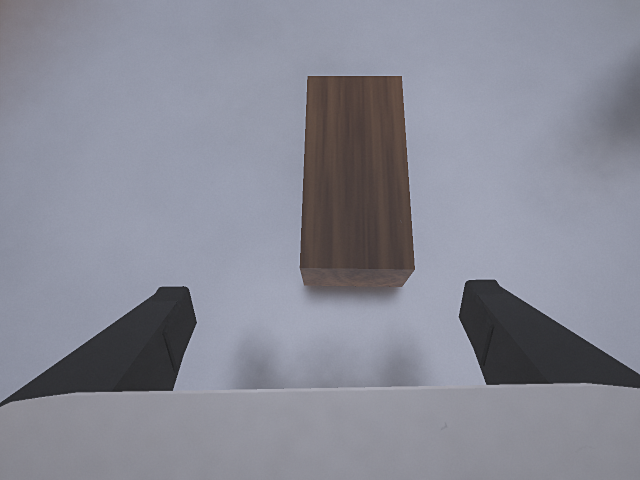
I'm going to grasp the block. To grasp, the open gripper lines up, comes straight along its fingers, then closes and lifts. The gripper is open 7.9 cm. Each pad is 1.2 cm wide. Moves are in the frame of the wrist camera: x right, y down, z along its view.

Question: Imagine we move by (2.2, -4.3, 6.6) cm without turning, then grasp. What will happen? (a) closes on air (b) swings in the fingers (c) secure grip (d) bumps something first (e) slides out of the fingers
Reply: c

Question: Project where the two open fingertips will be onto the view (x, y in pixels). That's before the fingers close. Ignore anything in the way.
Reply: (286, 189) and (456, 184)

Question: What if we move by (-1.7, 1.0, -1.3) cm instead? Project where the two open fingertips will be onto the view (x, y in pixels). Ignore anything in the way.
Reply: (110, 350) and (412, 344)

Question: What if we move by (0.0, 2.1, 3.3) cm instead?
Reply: (221, 344) and (429, 340)

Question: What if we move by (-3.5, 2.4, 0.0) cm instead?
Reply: (74, 386) and (340, 381)

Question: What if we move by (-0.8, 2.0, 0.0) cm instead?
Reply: (165, 372) and (432, 367)

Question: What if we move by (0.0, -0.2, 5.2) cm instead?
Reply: (232, 280) and (417, 275)

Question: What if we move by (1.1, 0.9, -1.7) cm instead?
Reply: (213, 350) and (528, 344)

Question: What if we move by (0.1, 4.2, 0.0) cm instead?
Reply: (196, 447) and (463, 443)
